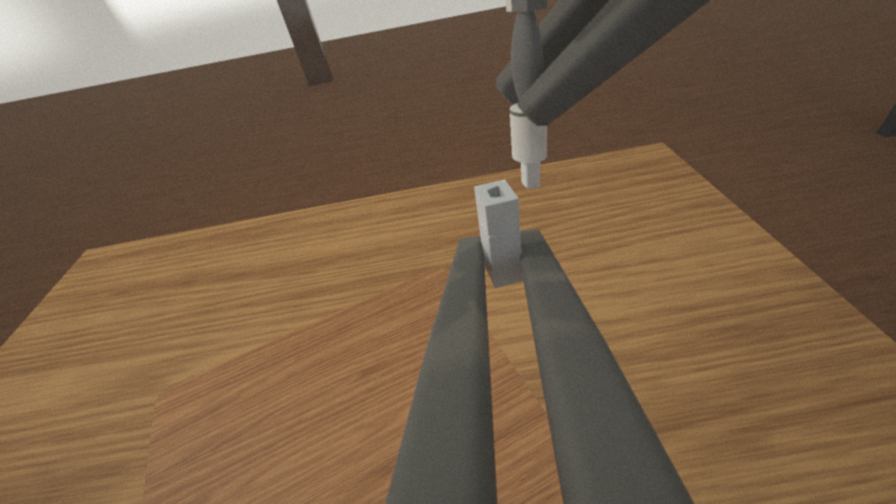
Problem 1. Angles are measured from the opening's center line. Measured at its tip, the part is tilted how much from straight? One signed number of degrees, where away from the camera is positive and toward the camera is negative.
-3.1°

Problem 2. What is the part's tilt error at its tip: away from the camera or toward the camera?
The tip is off by 3.1° toward the camera.

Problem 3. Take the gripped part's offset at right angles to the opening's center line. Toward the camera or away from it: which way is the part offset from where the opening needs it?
Away

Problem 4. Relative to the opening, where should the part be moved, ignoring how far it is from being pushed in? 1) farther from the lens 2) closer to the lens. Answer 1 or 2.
2

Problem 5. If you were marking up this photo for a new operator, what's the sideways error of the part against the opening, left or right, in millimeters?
Right, 8 mm
